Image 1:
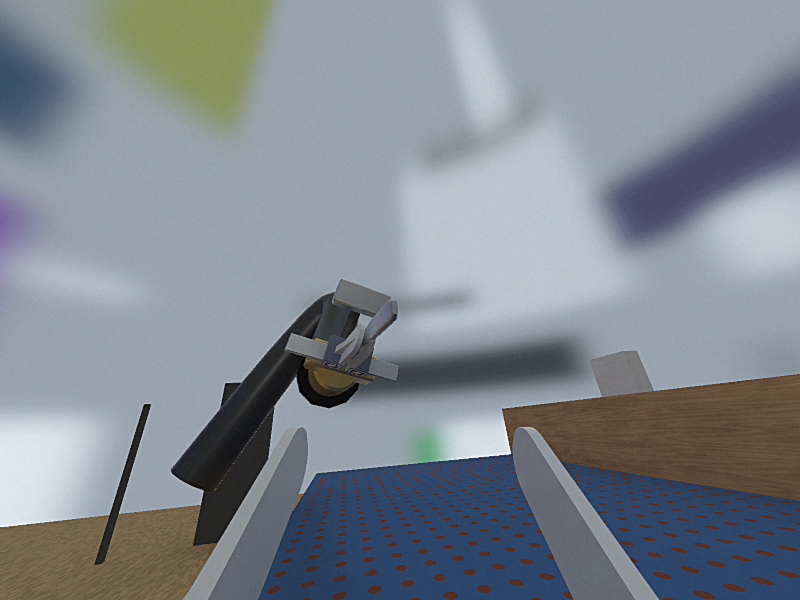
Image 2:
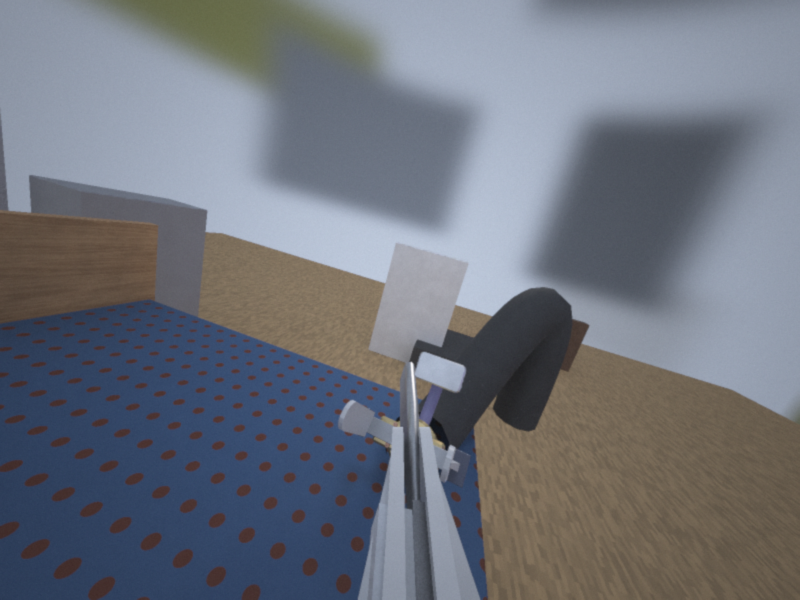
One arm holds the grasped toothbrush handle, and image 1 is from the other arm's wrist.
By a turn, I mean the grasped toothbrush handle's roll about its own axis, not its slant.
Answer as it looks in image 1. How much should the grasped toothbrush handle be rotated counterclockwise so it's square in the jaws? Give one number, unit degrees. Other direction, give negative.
-15
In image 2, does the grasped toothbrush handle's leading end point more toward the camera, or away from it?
Away
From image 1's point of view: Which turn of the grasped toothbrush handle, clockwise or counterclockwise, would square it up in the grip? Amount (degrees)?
Clockwise, 15°
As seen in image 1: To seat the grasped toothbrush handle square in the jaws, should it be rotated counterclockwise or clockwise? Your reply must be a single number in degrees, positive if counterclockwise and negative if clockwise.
-15
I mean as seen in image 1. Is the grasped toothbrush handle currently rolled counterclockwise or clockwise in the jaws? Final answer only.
Counterclockwise
